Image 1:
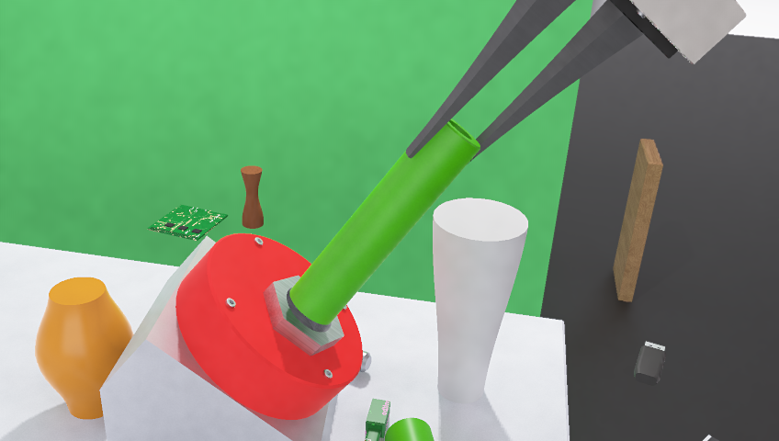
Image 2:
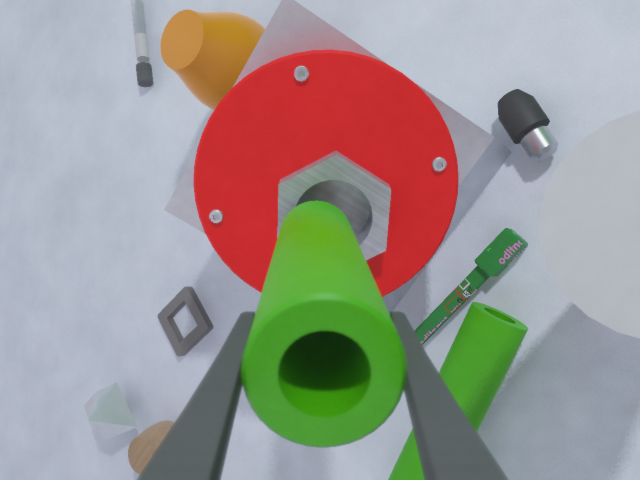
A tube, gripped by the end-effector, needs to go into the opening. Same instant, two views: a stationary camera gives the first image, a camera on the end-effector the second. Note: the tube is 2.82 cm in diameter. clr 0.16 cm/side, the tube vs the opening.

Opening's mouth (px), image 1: (309, 309)
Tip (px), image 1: (310, 306)
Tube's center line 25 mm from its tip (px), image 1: (338, 272)
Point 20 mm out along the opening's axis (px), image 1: (331, 286)
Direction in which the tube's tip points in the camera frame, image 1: [-0.62, 0.73, 0.27]
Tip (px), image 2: (315, 236)
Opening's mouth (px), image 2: (333, 218)
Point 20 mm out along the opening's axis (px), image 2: (334, 234)
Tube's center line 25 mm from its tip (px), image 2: (316, 250)
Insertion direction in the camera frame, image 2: [0.00, -0.33, 0.95]
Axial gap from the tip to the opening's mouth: 7.3 mm
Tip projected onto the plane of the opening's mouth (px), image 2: (316, 230)
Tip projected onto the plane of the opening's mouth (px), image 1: (302, 314)

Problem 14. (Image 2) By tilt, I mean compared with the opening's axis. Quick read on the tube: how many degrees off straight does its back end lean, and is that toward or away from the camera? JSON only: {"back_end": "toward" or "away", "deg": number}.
{"back_end": "toward", "deg": 8}

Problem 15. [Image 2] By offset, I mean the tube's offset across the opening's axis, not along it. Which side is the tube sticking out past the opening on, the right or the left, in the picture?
left

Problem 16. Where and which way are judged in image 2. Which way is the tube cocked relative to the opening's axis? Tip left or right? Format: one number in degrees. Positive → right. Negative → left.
-1

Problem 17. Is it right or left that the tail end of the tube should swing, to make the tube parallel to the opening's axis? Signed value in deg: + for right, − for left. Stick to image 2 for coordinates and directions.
-1

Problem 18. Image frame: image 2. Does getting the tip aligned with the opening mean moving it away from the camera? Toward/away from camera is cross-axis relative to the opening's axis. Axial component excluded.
No

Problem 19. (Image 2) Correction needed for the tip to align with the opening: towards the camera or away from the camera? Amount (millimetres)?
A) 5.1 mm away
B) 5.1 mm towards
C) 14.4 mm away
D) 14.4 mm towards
B
